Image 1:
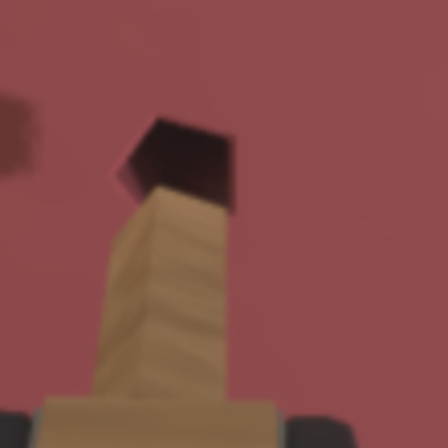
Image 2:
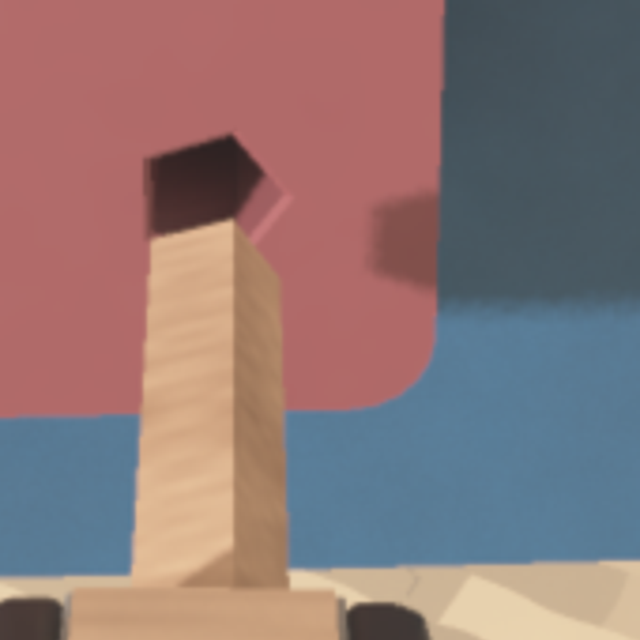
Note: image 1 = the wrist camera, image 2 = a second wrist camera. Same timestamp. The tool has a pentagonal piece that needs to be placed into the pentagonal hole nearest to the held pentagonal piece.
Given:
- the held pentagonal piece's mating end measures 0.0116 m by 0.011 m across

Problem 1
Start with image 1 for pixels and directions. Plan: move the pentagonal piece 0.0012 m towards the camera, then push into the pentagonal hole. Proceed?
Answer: Not yet. Twist the pentagonal piece 3 degrees counterclockwise, as seen from its tail end. Then make that move, and guide it straight in.

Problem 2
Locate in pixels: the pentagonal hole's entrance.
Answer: [177, 175]

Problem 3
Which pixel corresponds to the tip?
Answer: [174, 242]

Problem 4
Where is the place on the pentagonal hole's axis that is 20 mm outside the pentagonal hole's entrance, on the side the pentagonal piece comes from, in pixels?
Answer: [174, 248]

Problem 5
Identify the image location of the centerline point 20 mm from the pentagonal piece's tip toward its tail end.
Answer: [169, 327]

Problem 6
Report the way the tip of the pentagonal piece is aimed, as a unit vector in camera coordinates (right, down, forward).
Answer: [-0.08, -0.25, 0.96]

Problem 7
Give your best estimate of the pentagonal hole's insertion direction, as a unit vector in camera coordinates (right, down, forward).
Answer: [-0.09, -0.25, 0.96]

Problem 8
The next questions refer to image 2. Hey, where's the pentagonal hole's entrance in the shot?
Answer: [211, 198]

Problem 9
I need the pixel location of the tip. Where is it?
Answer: [208, 277]

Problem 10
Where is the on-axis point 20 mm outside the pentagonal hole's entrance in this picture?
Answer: [207, 319]

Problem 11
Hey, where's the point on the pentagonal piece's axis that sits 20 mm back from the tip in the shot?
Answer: [206, 413]

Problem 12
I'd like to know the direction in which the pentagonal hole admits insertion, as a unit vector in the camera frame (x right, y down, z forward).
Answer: [-0.08, -0.47, 0.88]

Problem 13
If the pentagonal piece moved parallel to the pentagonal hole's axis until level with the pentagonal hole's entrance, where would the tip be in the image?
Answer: [211, 187]

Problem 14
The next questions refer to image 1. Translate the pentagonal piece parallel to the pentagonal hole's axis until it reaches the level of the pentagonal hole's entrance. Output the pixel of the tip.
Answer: [177, 186]
